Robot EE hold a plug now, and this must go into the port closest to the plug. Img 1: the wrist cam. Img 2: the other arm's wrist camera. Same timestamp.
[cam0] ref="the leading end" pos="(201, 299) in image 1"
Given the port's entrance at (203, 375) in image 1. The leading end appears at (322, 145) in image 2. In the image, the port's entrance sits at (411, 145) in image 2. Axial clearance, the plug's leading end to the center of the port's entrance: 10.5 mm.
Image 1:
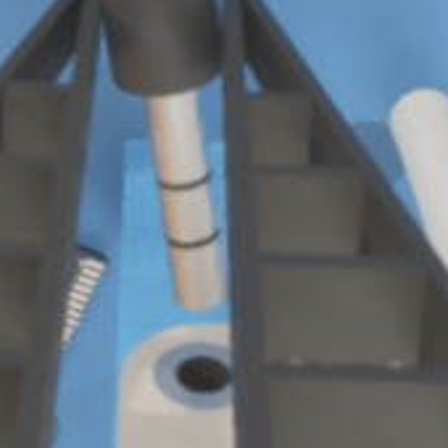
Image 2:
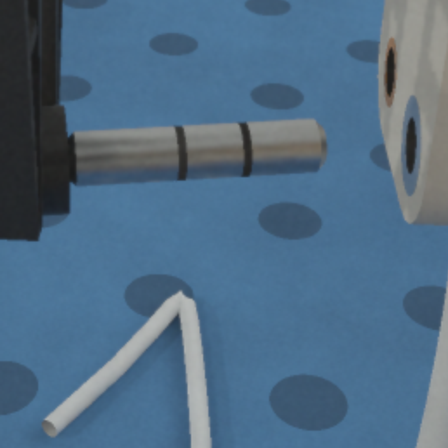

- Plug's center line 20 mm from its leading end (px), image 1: (179, 148)
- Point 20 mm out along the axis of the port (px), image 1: (211, 229)
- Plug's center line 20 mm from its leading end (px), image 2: (153, 154)
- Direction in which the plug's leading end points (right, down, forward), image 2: [0.99, -0.05, 0.12]
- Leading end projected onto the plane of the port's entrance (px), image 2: (412, 148)
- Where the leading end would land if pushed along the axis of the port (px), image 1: (197, 374)
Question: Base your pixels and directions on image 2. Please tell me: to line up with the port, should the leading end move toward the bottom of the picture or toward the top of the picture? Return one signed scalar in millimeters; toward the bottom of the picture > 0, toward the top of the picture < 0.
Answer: -0.4
